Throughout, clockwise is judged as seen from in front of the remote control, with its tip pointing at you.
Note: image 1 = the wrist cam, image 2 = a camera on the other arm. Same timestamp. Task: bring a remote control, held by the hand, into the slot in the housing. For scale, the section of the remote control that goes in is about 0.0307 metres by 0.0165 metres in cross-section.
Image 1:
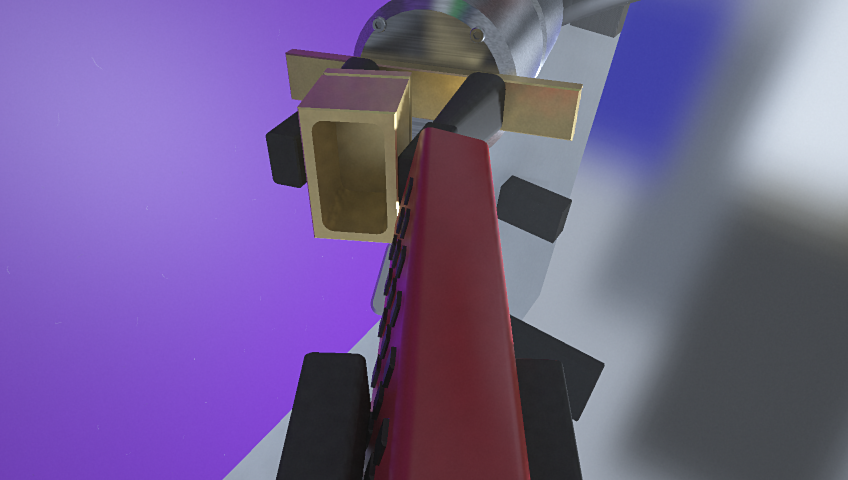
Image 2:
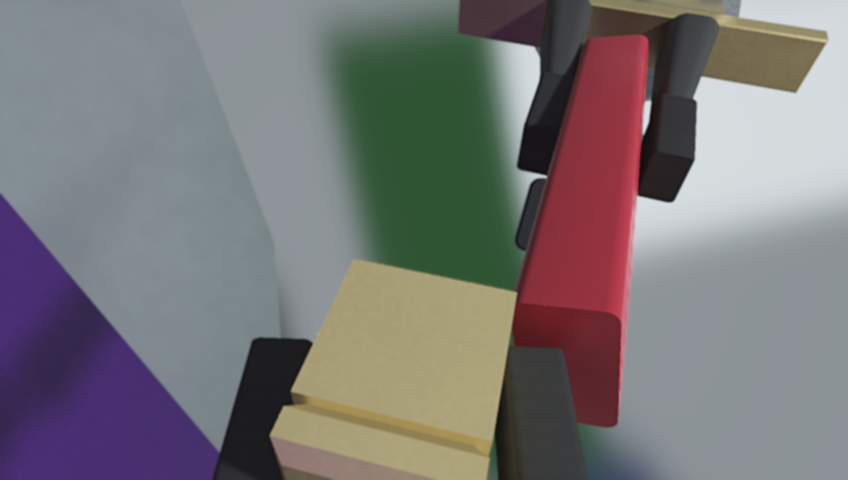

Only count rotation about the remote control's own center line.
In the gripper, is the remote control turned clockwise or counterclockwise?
Counterclockwise
